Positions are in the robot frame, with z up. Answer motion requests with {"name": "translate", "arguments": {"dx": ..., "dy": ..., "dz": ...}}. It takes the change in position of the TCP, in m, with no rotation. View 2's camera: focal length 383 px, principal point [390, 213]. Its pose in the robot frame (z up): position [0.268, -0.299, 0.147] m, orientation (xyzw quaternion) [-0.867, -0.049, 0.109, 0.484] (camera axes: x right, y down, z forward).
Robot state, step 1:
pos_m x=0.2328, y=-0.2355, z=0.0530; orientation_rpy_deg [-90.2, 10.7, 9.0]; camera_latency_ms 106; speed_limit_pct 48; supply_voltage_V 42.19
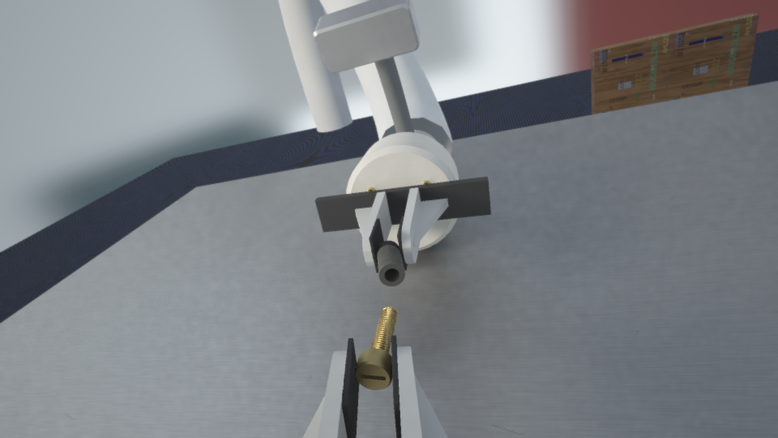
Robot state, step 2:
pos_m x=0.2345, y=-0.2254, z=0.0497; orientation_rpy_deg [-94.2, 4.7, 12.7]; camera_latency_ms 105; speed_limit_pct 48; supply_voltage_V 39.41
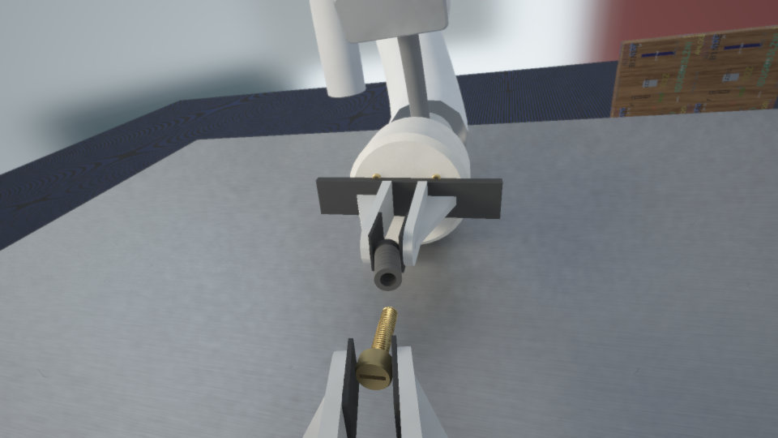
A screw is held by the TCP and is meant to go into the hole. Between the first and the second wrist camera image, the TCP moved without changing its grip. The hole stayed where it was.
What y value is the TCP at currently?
-0.2254
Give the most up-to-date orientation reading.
[-94.2, 4.7, 12.7]
